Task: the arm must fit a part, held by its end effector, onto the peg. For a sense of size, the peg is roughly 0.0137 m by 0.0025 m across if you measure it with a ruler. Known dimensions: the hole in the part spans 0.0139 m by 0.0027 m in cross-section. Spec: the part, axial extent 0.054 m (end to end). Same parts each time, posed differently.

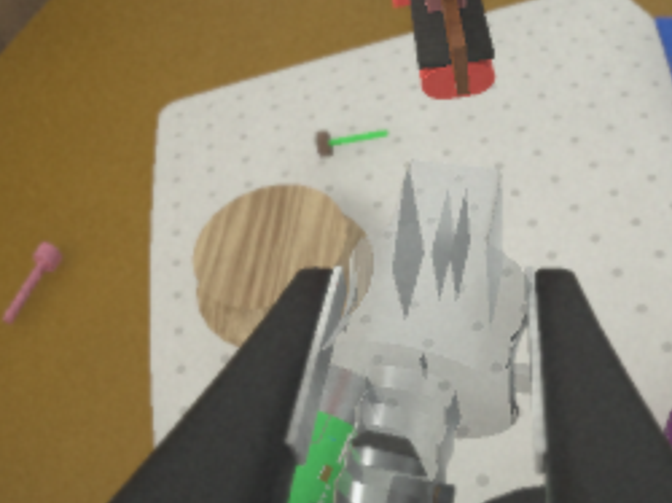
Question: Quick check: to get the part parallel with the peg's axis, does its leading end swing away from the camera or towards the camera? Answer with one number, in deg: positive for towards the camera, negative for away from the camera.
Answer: 9
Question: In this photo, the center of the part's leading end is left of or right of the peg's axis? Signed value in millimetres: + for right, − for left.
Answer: -5
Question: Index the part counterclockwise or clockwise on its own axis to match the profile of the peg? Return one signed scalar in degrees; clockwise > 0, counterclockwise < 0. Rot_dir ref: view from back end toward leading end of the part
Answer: 0
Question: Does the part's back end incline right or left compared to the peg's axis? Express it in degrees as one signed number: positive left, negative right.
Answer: 18
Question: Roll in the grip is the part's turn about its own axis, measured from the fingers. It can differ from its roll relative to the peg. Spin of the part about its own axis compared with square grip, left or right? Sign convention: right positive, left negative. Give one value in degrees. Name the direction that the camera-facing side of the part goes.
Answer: 0
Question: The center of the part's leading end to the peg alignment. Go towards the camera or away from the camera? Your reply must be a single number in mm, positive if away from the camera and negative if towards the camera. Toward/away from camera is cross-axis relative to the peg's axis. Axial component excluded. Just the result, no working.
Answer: 2

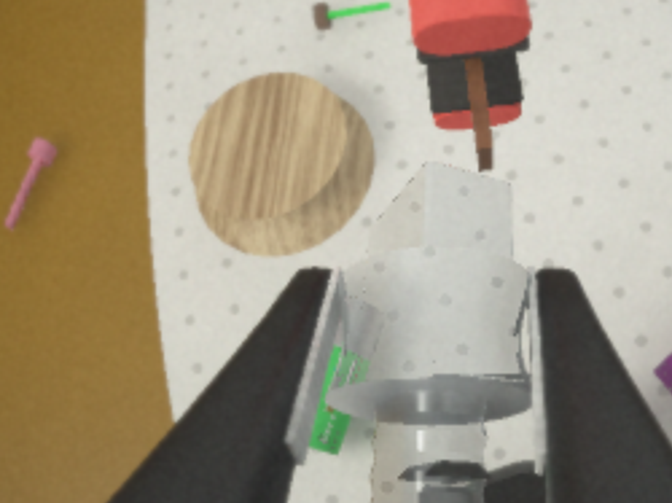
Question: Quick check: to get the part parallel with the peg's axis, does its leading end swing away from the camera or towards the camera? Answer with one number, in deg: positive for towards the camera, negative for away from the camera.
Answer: 18
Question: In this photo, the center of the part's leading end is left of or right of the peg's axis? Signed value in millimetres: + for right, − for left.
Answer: -9
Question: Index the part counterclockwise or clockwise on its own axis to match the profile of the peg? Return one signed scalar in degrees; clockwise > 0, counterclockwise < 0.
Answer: -30
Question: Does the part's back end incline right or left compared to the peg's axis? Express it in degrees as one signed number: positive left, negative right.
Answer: 7
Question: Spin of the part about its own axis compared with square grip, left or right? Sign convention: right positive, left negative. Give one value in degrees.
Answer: 30
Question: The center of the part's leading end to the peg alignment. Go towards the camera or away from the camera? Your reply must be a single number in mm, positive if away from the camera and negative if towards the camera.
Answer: -2

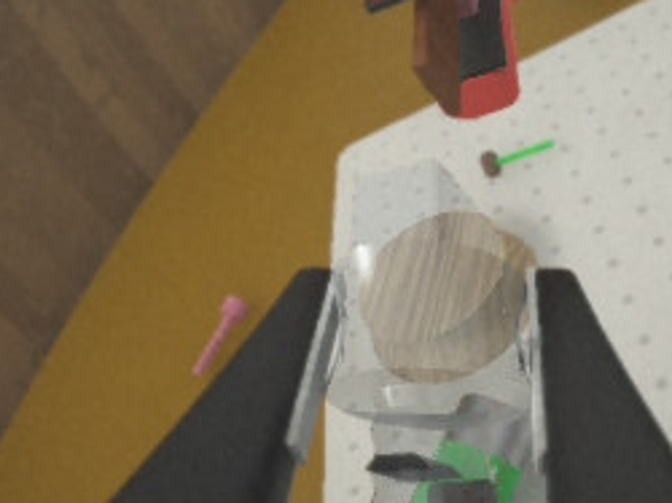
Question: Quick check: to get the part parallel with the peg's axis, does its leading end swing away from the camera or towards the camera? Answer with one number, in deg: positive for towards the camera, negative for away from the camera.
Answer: 0
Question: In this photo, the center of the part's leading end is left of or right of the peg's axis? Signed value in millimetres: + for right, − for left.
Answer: -1
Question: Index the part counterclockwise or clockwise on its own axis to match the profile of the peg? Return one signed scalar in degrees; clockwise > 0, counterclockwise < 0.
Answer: -1
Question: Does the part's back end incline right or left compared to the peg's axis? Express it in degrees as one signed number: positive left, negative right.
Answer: 0
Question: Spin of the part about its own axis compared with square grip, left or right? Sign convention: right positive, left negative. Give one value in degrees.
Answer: -21
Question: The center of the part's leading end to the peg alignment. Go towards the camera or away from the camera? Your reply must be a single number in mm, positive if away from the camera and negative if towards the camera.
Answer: -7
